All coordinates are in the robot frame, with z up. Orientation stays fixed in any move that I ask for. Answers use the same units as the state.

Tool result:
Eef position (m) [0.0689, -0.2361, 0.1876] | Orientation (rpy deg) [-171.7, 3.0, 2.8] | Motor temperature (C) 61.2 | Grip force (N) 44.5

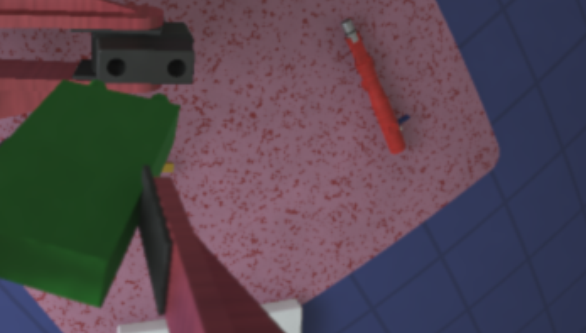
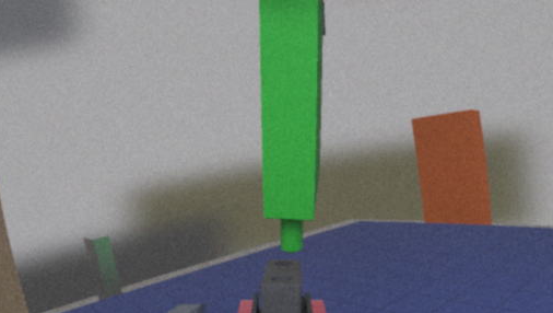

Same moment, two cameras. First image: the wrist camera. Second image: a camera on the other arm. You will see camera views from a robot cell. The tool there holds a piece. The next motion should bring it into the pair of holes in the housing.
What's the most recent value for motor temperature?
61.2 C

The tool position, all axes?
[0.0689, -0.2361, 0.1876]
